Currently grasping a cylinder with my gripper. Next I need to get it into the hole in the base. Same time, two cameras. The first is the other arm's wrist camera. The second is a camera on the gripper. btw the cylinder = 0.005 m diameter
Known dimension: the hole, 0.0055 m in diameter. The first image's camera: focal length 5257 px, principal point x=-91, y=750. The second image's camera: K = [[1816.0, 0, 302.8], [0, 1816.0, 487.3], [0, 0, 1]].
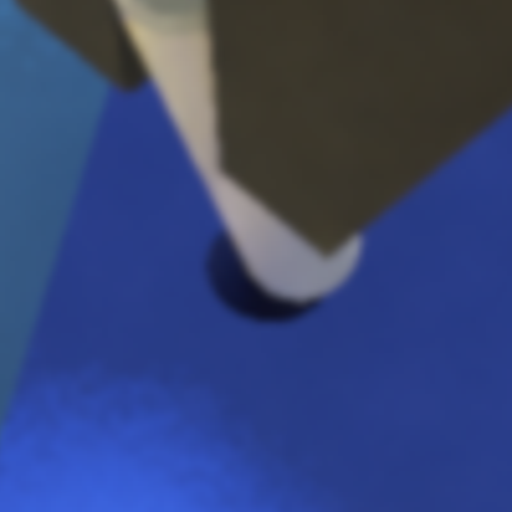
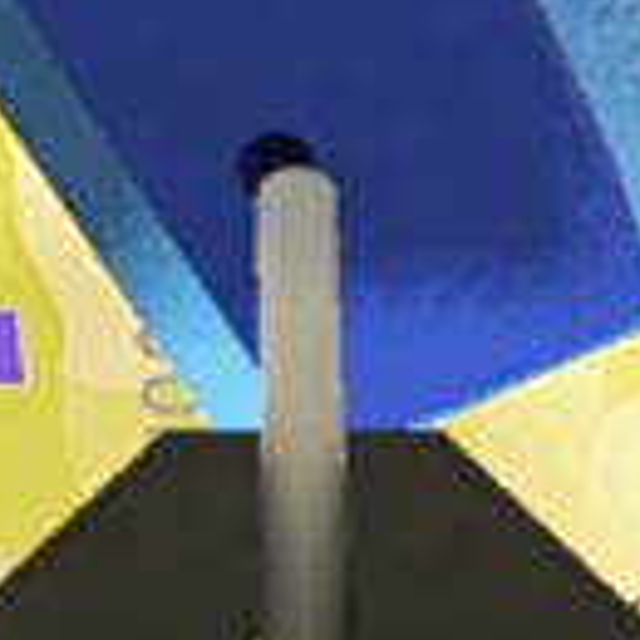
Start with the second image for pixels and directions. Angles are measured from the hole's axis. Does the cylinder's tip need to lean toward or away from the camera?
It needs to lean away from the camera.
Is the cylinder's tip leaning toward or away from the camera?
It's leaning toward the camera.
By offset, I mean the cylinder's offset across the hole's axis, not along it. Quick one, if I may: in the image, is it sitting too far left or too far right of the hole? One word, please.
right
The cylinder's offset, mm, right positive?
1.4 mm
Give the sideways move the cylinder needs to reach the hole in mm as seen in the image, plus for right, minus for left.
-1.4 mm
